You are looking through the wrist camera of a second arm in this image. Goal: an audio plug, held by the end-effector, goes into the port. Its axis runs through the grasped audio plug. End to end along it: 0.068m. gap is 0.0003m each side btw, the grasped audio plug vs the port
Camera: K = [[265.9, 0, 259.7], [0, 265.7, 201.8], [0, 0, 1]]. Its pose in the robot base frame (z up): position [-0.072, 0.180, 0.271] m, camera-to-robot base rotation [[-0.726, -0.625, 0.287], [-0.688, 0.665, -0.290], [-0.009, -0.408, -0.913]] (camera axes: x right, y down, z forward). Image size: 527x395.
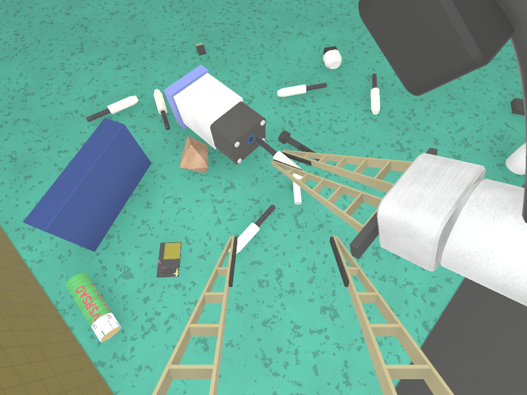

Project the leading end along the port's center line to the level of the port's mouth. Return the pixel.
(254, 136)

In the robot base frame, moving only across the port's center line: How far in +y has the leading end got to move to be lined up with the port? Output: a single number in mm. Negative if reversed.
4.6

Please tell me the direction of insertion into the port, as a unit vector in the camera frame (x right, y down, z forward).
[-0.73, -0.63, 0.29]

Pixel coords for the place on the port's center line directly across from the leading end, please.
(253, 141)

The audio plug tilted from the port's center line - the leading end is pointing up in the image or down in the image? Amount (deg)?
Up, 1 degree

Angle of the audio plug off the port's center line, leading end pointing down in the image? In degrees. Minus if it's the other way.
-1

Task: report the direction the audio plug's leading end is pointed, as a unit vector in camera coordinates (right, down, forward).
[-0.71, -0.65, 0.27]

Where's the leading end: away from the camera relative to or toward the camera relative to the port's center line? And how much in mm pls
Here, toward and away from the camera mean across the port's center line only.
Hard to tell from this view: probably between 4.0 mm toward and 7.0 mm away. I'd look again from closer, or from another side.

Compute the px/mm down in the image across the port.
0.9

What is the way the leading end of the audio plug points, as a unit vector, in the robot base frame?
[1.00, -0.02, 0.02]

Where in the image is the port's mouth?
(251, 139)

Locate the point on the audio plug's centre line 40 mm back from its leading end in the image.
(283, 160)

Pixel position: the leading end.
(256, 138)

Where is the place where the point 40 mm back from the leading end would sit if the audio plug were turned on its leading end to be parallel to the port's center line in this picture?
(284, 159)

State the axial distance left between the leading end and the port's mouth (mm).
3.6 mm
